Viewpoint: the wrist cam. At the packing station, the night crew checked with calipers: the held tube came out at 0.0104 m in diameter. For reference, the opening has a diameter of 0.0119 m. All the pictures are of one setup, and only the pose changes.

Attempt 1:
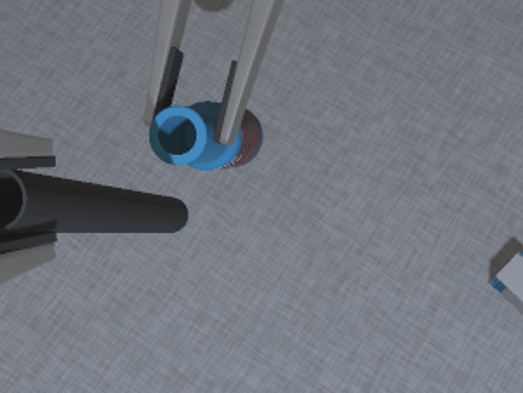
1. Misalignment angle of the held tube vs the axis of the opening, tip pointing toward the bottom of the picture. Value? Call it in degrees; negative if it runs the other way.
5
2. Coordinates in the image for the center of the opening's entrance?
[177, 135]

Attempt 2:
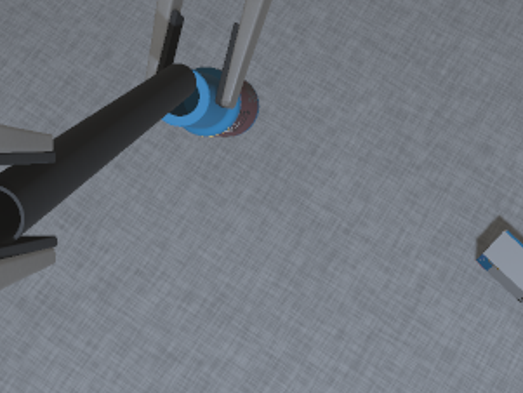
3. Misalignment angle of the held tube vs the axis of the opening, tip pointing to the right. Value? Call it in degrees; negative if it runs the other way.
0
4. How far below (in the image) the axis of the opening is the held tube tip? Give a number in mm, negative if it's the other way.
-3.8
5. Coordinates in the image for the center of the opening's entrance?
[180, 96]

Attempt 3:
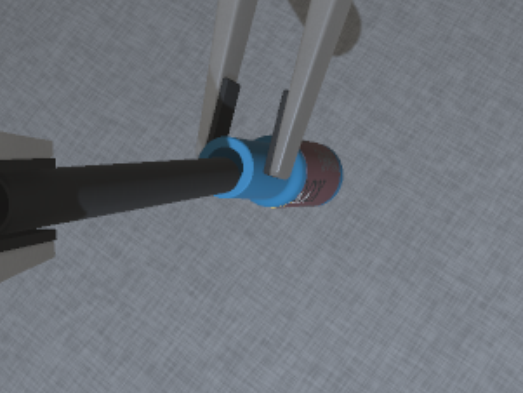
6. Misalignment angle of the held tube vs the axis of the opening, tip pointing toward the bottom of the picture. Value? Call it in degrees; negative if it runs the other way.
-3
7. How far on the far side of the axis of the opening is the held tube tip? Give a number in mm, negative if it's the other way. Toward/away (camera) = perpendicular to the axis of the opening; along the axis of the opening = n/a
0.1
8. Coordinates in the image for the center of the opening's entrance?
[224, 167]

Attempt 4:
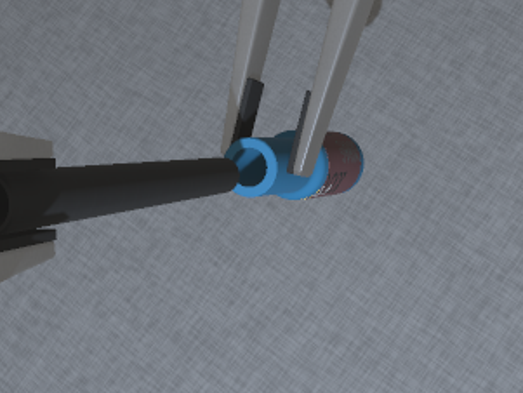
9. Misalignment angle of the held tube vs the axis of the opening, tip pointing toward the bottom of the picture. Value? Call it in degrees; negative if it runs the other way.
-1
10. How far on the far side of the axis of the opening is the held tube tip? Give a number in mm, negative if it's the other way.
3.2
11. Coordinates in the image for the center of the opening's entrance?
[248, 167]
